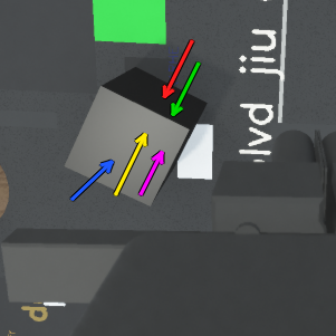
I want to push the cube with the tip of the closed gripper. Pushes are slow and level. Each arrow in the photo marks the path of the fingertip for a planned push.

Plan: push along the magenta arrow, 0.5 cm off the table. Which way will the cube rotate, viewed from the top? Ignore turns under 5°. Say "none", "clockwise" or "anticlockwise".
anticlockwise
